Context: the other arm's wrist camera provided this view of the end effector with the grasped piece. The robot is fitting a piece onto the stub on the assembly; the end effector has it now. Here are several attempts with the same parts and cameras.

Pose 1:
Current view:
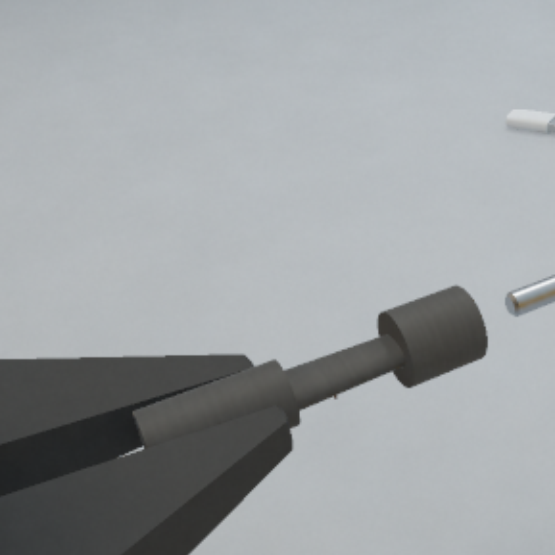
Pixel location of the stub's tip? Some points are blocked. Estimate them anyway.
[509, 305]
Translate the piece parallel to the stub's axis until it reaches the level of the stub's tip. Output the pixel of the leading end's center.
[509, 305]

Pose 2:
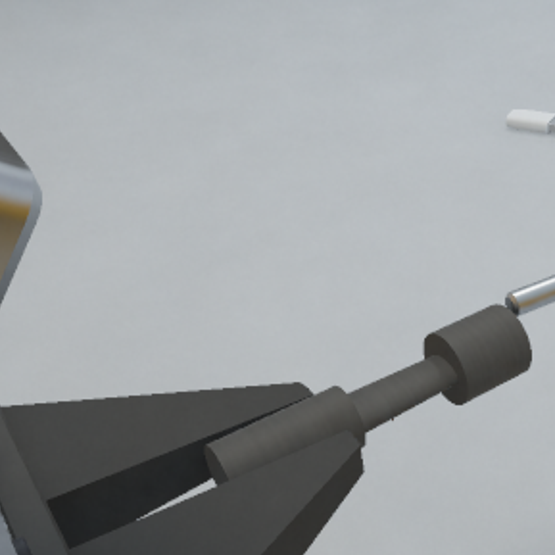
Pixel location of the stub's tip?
[509, 305]
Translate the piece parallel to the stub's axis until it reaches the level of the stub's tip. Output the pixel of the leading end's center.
[512, 336]

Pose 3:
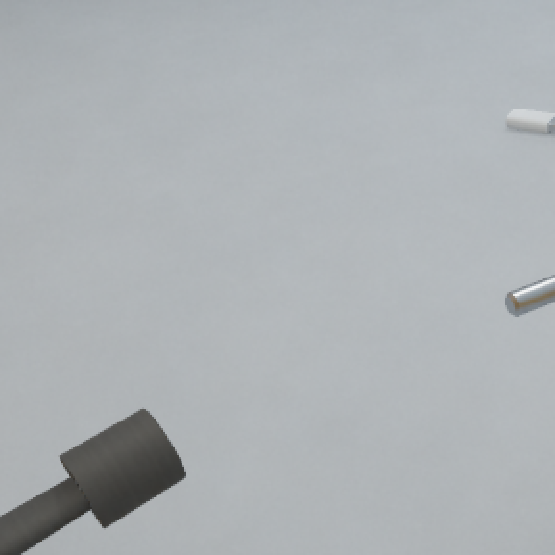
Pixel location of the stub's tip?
[509, 305]
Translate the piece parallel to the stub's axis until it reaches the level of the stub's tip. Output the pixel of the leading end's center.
[474, 322]

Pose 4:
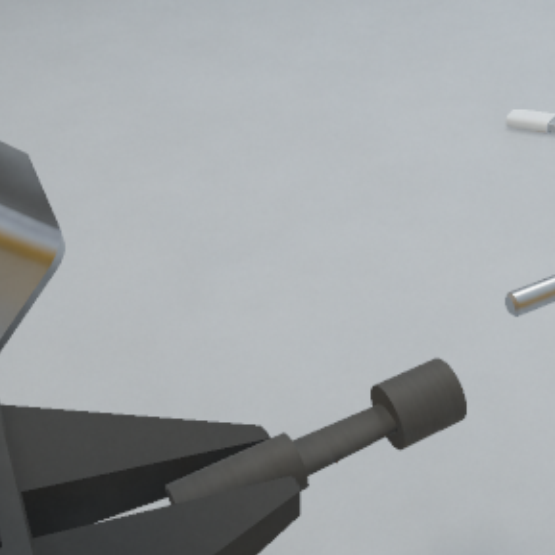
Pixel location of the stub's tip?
[509, 305]
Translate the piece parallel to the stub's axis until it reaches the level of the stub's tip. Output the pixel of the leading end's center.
[477, 376]

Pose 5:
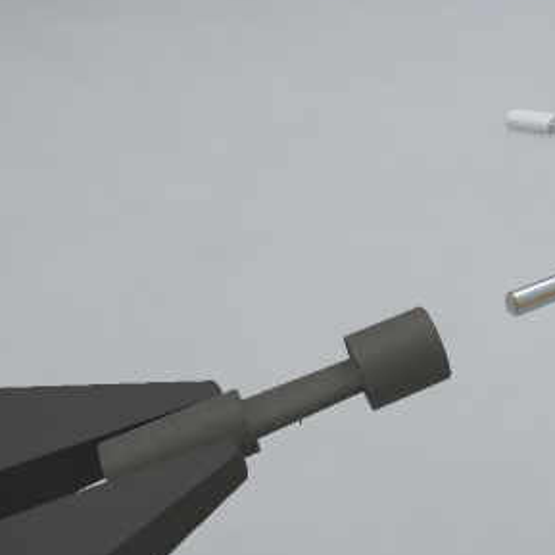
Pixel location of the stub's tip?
[509, 305]
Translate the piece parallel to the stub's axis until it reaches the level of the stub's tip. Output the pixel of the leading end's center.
[507, 313]

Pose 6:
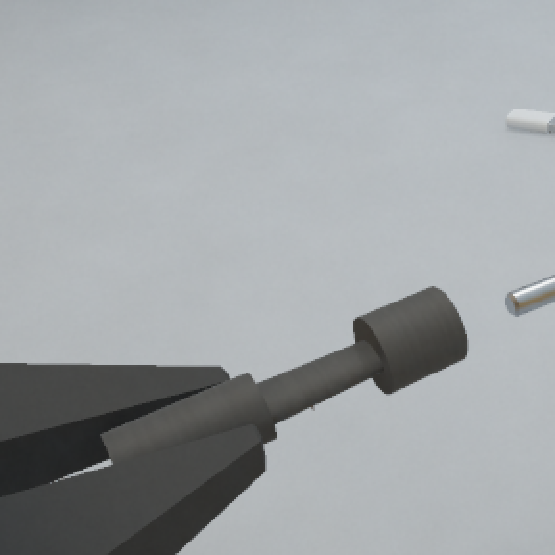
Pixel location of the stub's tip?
[509, 305]
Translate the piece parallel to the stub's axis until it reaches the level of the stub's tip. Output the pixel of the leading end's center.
[513, 297]

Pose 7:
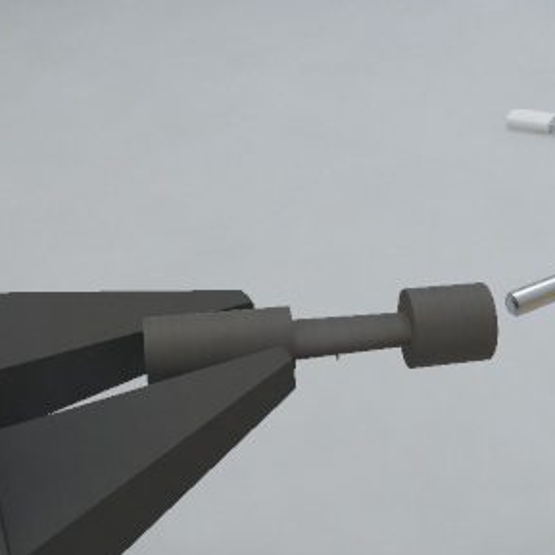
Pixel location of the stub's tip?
[509, 305]
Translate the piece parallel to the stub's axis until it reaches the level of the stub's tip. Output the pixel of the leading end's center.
[514, 309]
